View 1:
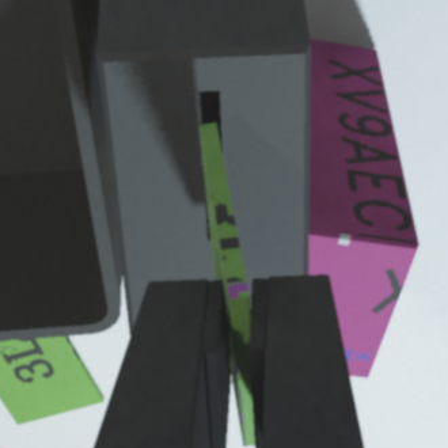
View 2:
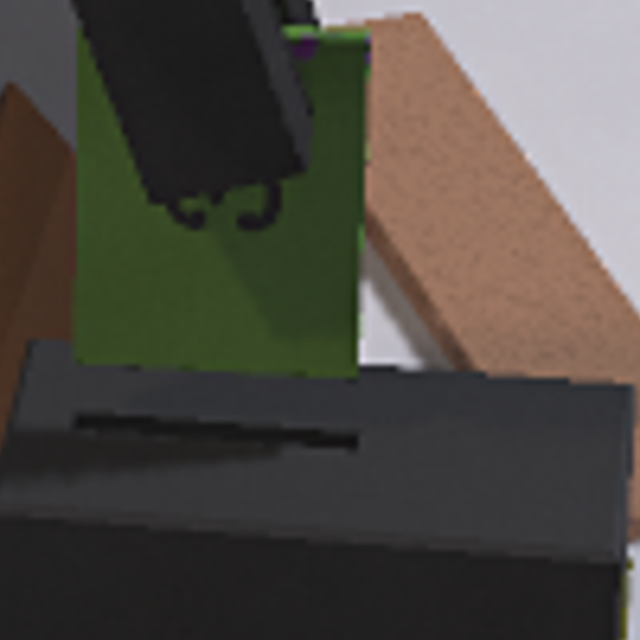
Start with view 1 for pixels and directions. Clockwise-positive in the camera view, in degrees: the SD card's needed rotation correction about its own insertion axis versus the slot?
2°
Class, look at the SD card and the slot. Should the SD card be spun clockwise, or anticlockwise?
clockwise
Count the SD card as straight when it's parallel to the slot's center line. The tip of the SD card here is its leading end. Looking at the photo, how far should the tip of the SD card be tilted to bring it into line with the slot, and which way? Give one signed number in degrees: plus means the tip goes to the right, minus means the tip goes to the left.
5°
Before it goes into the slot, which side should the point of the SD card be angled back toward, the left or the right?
It should be angled back toward the right.
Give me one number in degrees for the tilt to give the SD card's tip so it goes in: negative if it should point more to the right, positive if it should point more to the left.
-5°
